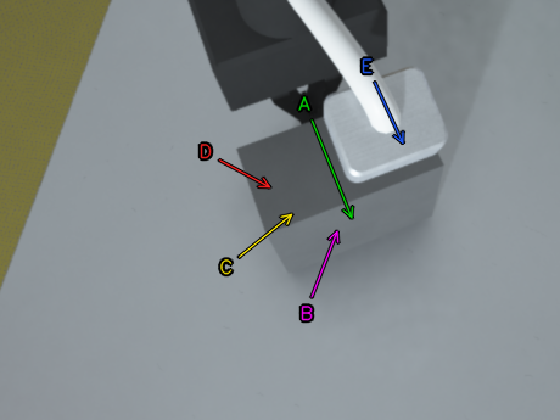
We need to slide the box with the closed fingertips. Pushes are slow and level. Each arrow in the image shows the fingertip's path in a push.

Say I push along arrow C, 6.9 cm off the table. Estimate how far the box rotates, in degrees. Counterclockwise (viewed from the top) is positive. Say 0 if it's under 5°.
0
